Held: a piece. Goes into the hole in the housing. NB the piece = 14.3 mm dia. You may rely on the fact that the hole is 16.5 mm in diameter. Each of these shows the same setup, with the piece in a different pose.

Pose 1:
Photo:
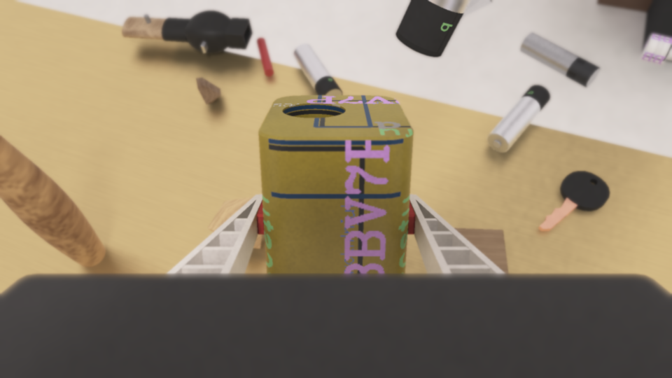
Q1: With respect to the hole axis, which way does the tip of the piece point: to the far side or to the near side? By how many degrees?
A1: 13° to the far side
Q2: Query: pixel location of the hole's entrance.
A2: [314, 110]
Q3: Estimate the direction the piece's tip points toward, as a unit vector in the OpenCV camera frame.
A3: [-0.36, 0.75, 0.56]

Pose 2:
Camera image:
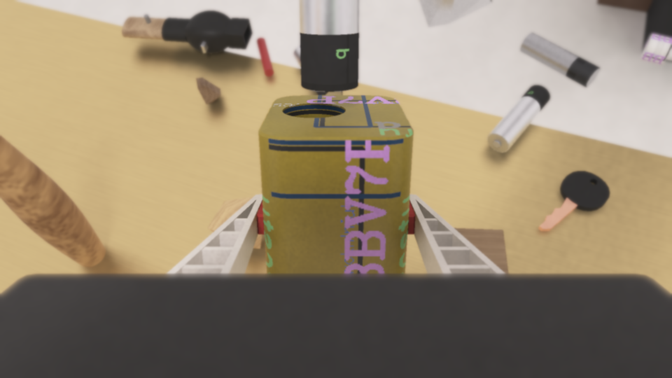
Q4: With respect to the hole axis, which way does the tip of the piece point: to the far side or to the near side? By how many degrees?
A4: 0°
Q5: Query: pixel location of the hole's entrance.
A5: [314, 110]
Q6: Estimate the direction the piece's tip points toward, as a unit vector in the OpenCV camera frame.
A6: [0.00, 0.93, 0.38]

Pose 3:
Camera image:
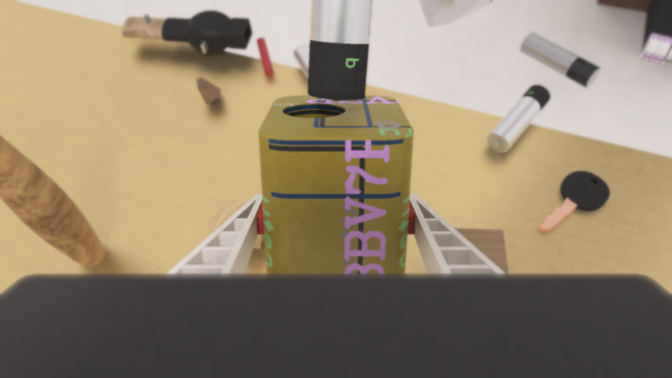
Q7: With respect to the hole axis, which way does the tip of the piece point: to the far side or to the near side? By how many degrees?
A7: 3° to the near side
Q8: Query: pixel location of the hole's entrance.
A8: [314, 110]
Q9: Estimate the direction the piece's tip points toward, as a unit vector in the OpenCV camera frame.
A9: [-0.06, 0.94, 0.34]

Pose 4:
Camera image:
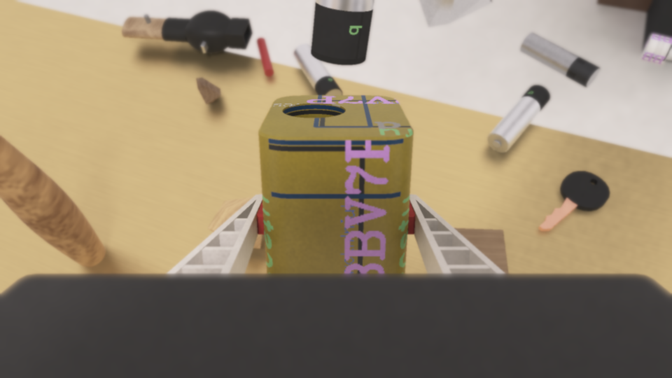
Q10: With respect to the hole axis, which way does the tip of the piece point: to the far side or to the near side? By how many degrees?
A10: 10° to the far side
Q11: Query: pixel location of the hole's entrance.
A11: [314, 110]
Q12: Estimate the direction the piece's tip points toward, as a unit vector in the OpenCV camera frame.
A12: [-0.11, 0.84, 0.52]
